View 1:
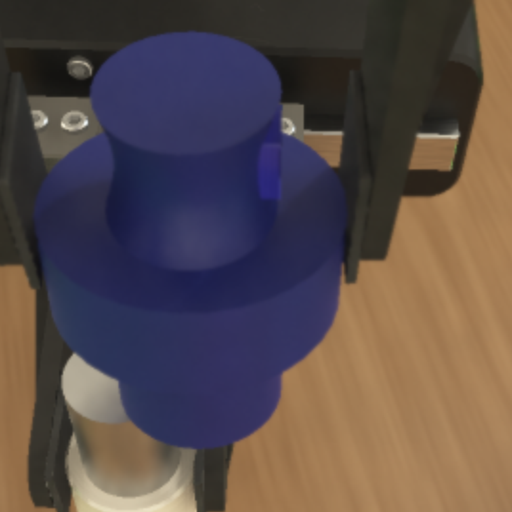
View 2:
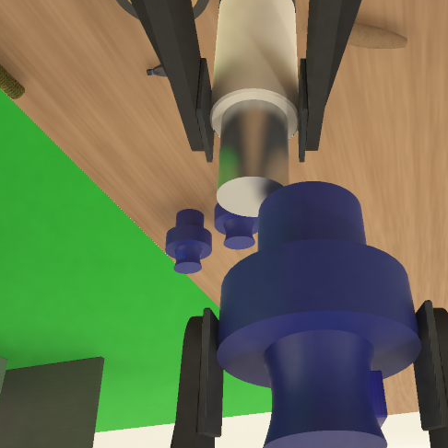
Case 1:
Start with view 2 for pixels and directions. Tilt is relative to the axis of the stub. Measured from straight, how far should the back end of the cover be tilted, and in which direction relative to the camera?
6°, away from the camera
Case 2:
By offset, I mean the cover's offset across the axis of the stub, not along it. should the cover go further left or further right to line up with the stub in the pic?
further left
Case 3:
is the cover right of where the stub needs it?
yes
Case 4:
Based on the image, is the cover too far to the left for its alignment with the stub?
No
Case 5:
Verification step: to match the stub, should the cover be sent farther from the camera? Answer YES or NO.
NO
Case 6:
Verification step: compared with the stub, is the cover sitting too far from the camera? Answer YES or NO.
YES
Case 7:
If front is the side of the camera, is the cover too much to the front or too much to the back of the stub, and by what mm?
Too much to the back, 3.3 mm.
